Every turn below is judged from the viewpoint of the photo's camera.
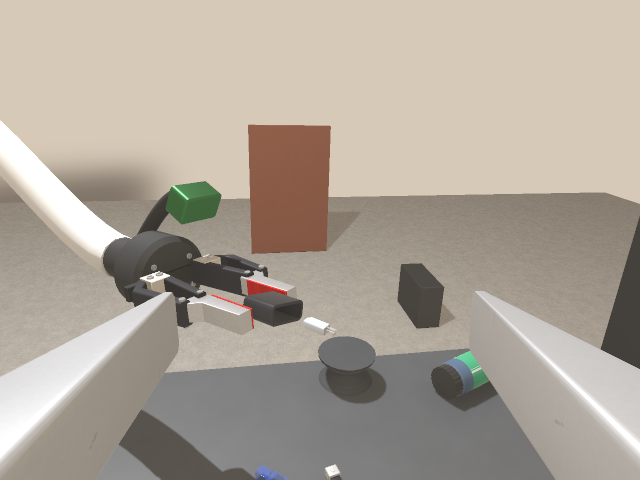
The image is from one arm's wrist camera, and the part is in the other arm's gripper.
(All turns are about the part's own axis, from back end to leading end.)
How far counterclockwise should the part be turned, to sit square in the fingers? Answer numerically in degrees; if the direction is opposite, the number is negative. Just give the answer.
+14
